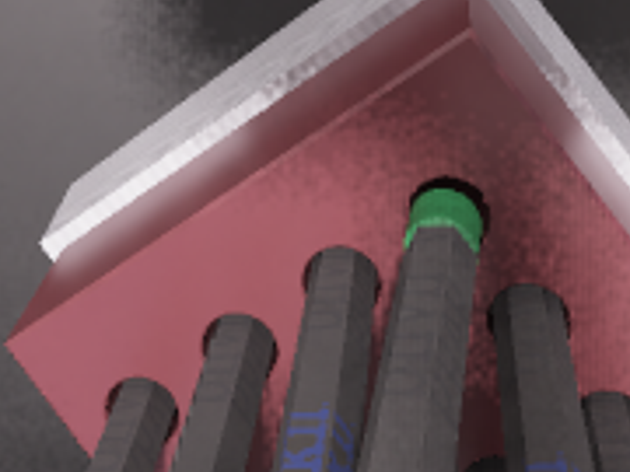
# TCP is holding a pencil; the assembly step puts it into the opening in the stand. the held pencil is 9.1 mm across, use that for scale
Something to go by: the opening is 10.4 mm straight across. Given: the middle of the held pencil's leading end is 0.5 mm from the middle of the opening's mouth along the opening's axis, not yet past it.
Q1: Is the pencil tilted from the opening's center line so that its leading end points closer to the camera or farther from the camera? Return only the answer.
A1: closer
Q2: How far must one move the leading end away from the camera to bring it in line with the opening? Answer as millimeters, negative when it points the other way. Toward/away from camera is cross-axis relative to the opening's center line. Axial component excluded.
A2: 0.0
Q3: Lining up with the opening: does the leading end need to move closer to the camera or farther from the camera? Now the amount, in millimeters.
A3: 0.0 mm
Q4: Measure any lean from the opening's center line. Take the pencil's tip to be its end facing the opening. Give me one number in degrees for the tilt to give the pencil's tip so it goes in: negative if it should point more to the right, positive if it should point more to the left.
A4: +5°
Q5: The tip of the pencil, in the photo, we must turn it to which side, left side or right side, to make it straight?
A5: left
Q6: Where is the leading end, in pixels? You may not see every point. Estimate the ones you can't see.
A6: (446, 217)
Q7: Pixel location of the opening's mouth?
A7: (447, 216)
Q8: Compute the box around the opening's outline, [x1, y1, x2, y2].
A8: [407, 178, 488, 253]
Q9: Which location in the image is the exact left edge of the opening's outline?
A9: (407, 214)
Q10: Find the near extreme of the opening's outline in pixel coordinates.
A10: (447, 177)
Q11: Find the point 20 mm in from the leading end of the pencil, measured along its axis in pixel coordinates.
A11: (431, 305)
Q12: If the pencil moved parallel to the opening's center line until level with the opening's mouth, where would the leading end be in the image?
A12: (446, 215)
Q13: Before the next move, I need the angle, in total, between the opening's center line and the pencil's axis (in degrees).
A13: 6
